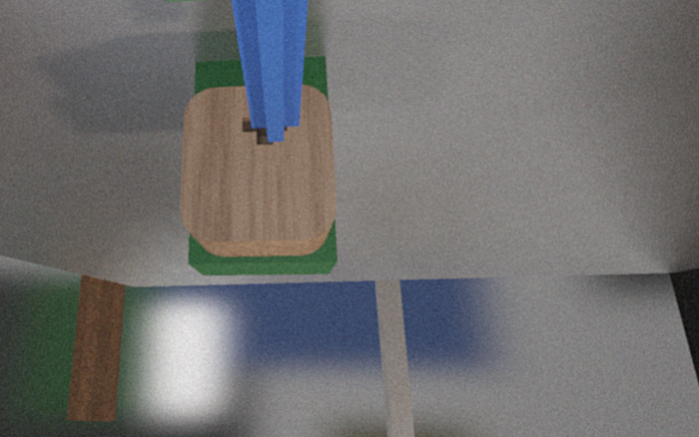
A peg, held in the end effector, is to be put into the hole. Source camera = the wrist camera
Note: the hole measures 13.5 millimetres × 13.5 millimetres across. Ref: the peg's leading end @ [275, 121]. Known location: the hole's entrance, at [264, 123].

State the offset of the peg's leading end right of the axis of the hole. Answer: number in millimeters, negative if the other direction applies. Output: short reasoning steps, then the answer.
Tip at [275, 121], hole at [264, 123]
Gap along the axis ≈ 10.9 mm
Pushed straight in, it lands at [276, 137]
Its miss has a component of 10.6 px right
Scale that way ≈ 3.35 px/mm
Offset = 10.6 / 3.35 = 3.2 mm
=> 3.2
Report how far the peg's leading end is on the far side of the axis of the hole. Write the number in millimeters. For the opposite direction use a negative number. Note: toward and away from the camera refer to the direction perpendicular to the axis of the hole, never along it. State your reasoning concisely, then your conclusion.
Tip at [275, 121], hole at [264, 123]
Gap along the axis ≈ 10.9 mm
Pushed straight in, it lands at [276, 137]
Its miss has a component of 14.7 px towards the camera
Scale that way ≈ 3.07 px/mm
Offset = 14.7 / 3.07 = 4.8 mm
=> -4.8
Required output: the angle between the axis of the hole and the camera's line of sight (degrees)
26
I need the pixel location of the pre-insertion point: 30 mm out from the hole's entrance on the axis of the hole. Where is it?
[259, 67]
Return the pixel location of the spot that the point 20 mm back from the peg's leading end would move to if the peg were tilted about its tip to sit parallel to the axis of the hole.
[273, 82]
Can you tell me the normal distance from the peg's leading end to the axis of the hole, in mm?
5.7
